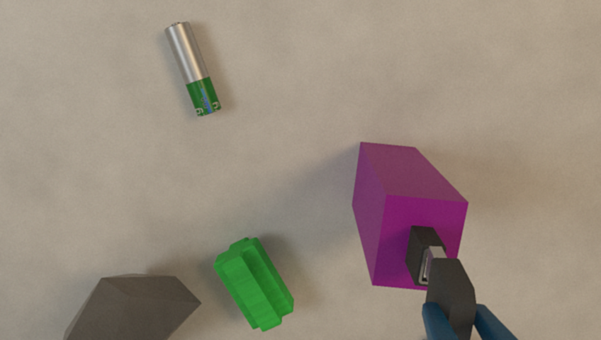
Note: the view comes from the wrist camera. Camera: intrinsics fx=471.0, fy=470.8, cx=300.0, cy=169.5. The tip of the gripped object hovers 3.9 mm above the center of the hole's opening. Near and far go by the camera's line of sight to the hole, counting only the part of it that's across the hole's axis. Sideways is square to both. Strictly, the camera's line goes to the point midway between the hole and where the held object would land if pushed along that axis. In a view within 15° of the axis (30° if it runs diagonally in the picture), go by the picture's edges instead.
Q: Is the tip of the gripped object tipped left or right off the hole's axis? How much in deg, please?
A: Right, 4°
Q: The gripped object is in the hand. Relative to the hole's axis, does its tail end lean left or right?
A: Left
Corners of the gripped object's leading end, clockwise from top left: (429, 245), (441, 246), (437, 275), (424, 274)
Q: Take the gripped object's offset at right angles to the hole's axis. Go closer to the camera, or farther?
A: Farther.
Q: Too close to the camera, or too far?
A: Too close.
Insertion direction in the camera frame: [0.02, -0.27, 0.96]
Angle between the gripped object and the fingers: 8°
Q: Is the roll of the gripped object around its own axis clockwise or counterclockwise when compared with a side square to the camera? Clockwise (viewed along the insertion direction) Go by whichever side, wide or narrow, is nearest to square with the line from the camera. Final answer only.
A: Clockwise
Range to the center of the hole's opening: 18.2 cm
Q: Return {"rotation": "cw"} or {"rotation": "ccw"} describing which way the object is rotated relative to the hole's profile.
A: {"rotation": "ccw"}
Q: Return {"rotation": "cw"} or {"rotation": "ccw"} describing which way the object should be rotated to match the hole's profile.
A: {"rotation": "cw"}
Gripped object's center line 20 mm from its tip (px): (448, 296)
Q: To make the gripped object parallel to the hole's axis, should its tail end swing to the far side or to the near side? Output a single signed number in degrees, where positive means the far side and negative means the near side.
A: -6
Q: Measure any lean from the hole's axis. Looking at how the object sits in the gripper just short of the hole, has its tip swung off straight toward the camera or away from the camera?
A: Its tip has swung 6° toward the camera.
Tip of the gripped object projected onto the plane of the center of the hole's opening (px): (430, 255)
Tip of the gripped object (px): (433, 260)
